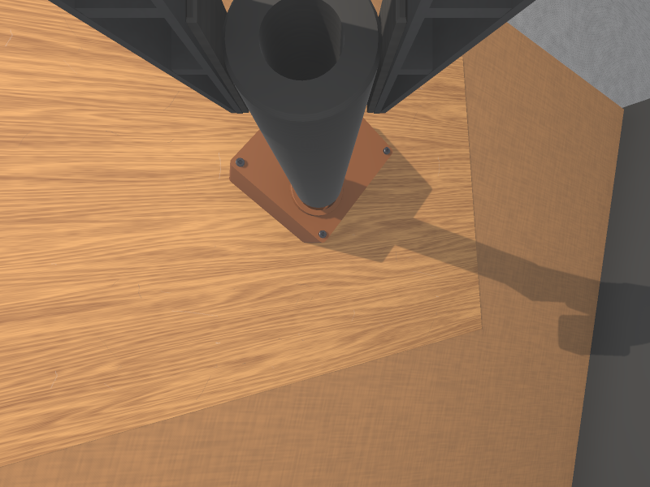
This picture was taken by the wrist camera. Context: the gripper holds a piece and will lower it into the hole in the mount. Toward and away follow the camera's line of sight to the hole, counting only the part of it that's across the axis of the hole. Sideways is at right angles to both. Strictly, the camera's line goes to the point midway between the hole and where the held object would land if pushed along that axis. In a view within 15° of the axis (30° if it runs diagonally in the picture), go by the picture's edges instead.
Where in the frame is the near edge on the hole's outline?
(300, 199)
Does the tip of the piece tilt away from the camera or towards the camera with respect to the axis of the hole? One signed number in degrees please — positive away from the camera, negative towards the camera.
17
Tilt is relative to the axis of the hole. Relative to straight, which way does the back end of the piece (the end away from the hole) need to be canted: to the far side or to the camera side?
Far side
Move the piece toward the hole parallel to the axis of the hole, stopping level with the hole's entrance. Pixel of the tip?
(312, 188)
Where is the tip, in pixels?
(318, 184)
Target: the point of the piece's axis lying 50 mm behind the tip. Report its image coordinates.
(315, 162)
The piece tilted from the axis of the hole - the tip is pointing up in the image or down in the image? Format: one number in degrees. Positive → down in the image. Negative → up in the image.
11
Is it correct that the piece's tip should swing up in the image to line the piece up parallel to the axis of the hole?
yes
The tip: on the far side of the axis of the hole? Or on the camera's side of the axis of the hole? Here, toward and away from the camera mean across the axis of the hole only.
camera's side
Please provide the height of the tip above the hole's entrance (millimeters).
13.6 mm
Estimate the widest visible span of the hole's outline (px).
45 px
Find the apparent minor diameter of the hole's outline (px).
41 px
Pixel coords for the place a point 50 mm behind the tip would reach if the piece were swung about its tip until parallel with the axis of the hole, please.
(350, 164)
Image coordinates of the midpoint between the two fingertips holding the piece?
(308, 89)
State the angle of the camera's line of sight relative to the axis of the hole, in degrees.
22°
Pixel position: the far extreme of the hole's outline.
(335, 177)
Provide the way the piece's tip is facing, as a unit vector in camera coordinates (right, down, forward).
[0.00, 0.00, 1.00]
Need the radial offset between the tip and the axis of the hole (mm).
4.7 mm
